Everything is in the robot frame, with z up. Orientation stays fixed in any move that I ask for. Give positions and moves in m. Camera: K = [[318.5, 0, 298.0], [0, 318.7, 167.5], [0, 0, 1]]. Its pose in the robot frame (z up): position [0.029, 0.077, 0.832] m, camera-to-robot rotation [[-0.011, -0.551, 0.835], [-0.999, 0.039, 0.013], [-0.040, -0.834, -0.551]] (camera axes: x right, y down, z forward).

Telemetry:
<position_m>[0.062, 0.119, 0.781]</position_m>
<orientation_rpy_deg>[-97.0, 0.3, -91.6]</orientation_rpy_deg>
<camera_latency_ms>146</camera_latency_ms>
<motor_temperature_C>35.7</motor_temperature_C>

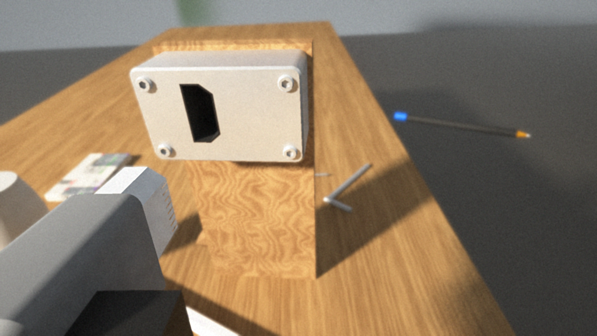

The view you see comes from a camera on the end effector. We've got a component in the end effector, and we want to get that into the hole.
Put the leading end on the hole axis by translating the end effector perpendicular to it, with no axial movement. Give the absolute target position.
[0.062, 0.120, 0.787]
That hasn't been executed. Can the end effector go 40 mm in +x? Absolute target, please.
[0.102, 0.119, 0.781]
